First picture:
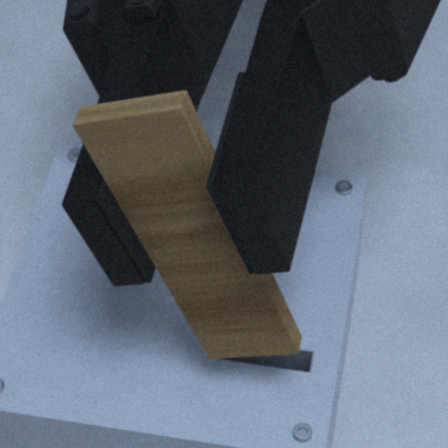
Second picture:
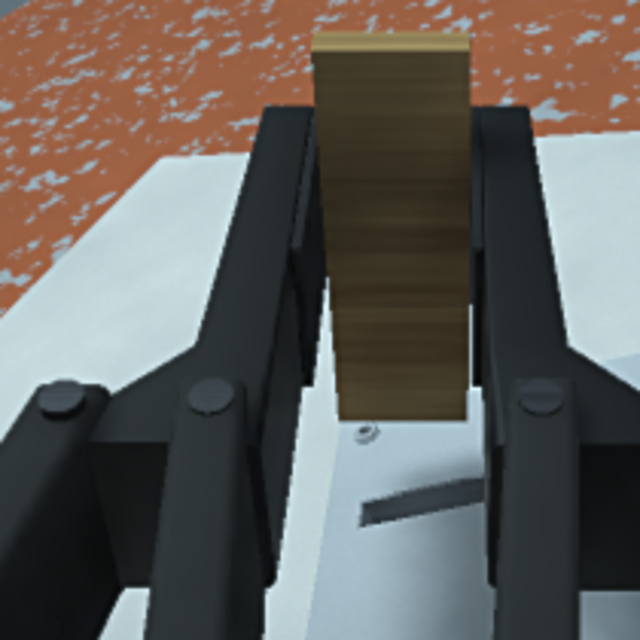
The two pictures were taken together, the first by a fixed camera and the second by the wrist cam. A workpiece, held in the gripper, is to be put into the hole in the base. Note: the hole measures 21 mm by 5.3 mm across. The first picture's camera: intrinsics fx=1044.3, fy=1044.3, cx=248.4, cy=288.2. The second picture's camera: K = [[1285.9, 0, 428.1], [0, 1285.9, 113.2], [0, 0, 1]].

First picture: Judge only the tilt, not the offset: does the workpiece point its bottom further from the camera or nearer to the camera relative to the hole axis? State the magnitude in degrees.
Nearer, 10°

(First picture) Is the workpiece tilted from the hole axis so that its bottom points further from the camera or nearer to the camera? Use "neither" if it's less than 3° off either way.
Nearer

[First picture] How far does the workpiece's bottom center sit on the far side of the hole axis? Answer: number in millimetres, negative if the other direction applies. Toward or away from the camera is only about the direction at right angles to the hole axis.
-6

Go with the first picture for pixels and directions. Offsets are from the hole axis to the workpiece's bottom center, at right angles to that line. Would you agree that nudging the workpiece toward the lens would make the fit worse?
Yes

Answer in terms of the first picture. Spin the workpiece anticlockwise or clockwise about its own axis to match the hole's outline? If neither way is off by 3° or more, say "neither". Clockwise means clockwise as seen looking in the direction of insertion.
neither

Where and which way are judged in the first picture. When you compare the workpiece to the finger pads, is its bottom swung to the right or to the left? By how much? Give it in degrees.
0°

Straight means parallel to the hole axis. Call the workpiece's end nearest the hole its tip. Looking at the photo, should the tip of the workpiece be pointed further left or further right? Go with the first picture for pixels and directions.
It should be pointed further left.
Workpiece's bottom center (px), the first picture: (255, 348)
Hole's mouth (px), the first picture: (265, 354)
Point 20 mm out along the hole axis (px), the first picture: (263, 308)
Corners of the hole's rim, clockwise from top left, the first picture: (222, 338), (312, 351), (309, 371), (218, 358)
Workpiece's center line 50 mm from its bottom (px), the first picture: (168, 182)
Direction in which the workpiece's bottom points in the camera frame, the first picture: [0.32, 0.64, 0.70]
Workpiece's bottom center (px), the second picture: (403, 411)
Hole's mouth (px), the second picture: (423, 500)
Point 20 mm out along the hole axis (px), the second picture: (380, 406)
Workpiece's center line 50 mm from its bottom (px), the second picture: (395, 154)
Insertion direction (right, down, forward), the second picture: [0.32, 0.84, 0.44]
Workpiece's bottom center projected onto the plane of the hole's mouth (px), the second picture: (430, 471)
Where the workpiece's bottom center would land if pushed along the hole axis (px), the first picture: (257, 377)

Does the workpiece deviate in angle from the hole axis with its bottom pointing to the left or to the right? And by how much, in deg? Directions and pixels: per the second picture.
Left, 15°

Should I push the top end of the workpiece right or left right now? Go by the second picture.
Left

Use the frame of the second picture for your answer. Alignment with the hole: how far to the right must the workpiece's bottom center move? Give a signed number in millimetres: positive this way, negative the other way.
-3

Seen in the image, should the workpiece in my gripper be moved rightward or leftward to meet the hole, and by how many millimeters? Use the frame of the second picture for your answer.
Leftward, 3 mm
